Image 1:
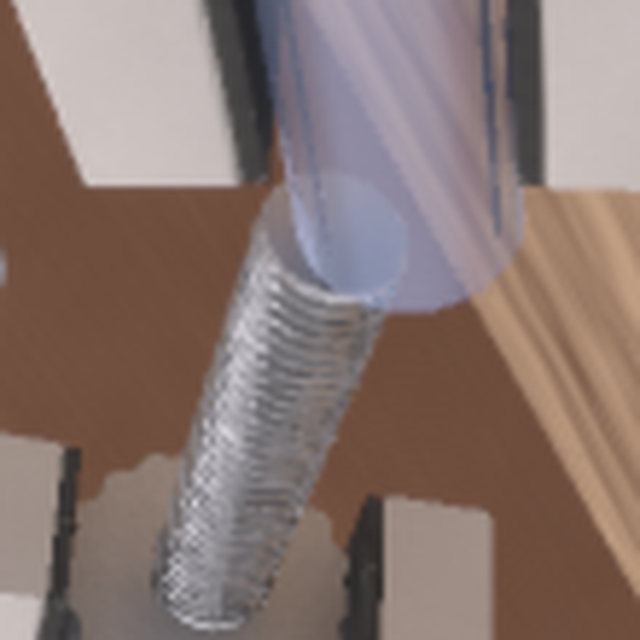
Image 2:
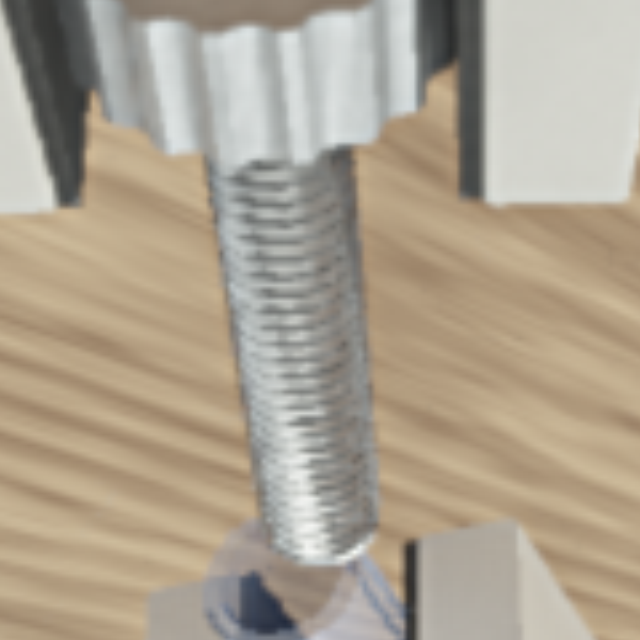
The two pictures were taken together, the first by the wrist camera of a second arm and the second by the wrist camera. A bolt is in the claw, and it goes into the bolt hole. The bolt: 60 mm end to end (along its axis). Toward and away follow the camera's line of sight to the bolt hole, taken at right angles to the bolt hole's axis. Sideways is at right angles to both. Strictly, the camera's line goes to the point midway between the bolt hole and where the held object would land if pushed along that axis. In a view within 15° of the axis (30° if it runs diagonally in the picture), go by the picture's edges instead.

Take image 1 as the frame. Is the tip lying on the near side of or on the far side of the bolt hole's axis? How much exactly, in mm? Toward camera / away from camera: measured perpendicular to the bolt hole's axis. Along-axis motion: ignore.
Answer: far side, 2.7 mm
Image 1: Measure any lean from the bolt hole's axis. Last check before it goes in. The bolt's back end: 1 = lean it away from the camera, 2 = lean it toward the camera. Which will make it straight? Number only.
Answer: 2
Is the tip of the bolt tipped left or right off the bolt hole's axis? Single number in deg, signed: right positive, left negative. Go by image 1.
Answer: 17
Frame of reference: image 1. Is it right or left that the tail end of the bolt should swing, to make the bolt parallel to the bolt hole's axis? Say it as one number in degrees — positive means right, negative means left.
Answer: 17
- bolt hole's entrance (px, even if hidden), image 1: [410, 217]
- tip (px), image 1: [335, 232]
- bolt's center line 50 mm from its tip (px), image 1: [210, 574]
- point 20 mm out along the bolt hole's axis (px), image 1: [431, 399]
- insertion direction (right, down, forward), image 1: [0.02, -0.42, -0.91]
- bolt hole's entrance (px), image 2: [281, 576]
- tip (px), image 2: [320, 519]
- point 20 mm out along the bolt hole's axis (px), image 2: [178, 440]
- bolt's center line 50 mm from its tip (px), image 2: [264, 32]
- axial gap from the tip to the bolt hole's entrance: 4.1 mm
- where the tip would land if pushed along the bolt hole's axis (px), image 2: [338, 545]
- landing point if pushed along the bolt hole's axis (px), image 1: [329, 191]
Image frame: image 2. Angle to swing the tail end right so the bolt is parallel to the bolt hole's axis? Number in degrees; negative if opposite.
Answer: -16
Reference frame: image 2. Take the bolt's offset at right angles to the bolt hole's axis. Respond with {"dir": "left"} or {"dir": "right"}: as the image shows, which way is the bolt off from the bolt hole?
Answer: {"dir": "right"}
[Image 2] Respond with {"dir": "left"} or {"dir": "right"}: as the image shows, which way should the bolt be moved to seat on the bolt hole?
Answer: {"dir": "left"}
